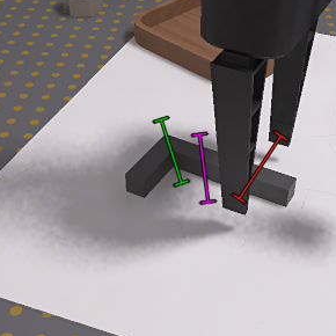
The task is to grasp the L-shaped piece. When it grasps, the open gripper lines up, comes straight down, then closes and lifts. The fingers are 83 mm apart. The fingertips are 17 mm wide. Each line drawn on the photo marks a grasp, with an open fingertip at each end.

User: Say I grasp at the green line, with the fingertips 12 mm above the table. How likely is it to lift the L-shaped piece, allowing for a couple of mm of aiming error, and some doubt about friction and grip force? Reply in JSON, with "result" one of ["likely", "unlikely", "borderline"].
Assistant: {"result": "likely"}
